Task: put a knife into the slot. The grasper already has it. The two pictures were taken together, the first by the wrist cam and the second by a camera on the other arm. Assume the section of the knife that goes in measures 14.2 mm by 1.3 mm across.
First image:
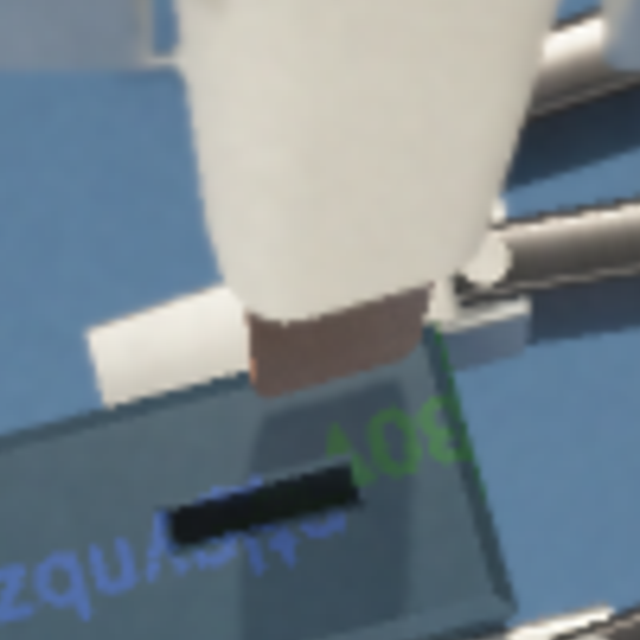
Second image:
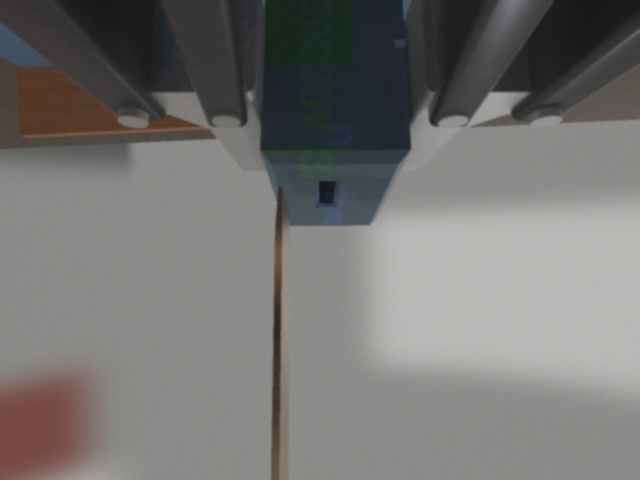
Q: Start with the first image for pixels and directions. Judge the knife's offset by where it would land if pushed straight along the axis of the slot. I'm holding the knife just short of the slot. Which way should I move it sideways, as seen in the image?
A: Left.
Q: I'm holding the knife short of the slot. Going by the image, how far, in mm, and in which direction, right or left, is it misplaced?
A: 5.9 mm, right
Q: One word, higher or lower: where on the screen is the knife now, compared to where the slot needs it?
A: higher
